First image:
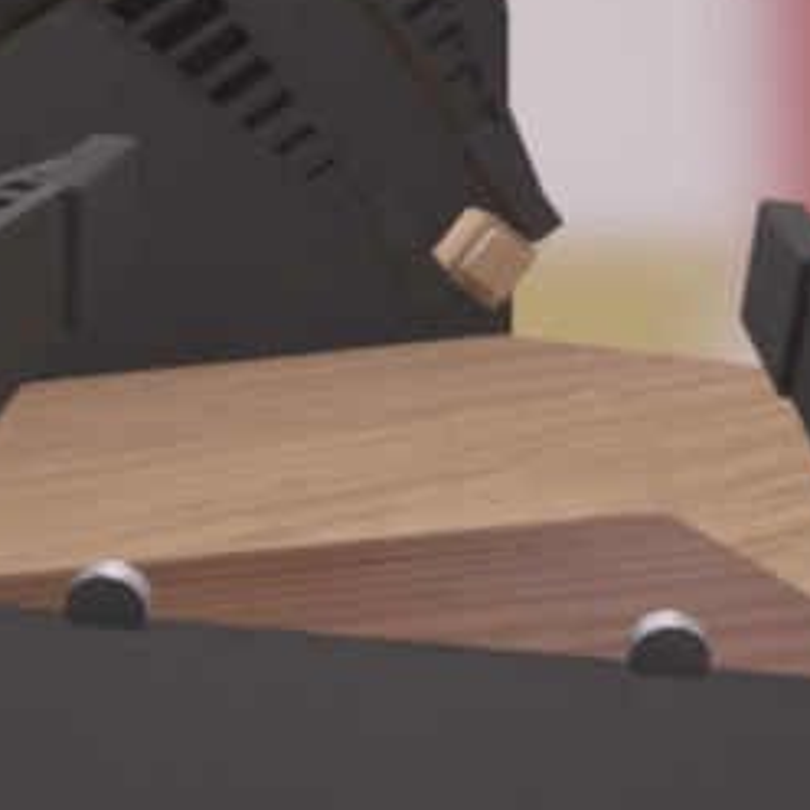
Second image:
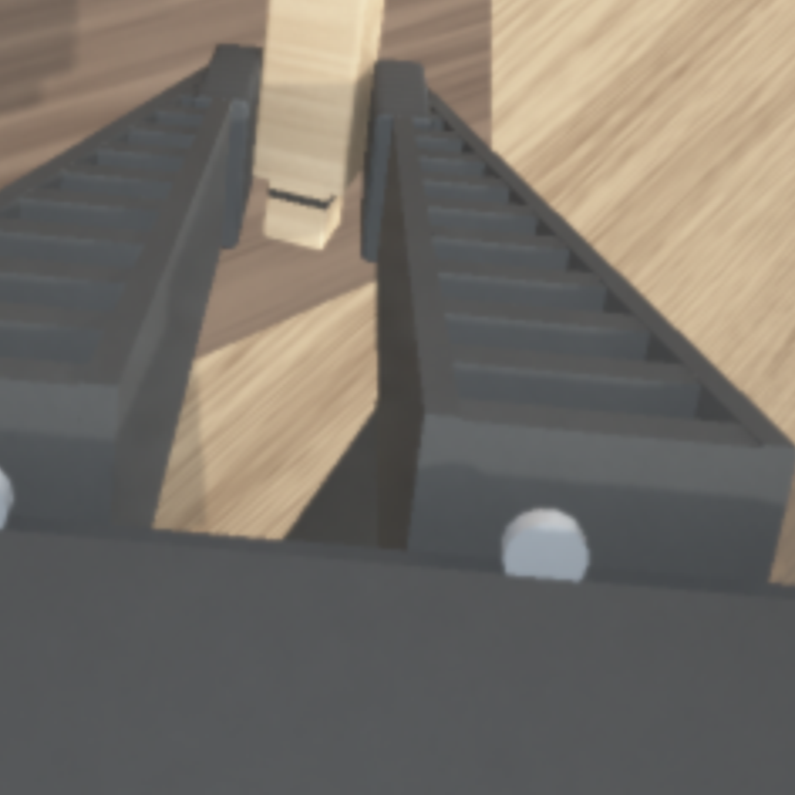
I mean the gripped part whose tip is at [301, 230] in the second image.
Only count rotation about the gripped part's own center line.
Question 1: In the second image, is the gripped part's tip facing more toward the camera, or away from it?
Away

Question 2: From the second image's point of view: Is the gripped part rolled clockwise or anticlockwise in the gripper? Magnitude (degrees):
Clockwise, 15 degrees

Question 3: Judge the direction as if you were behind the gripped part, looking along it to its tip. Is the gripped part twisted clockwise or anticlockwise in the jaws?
Clockwise
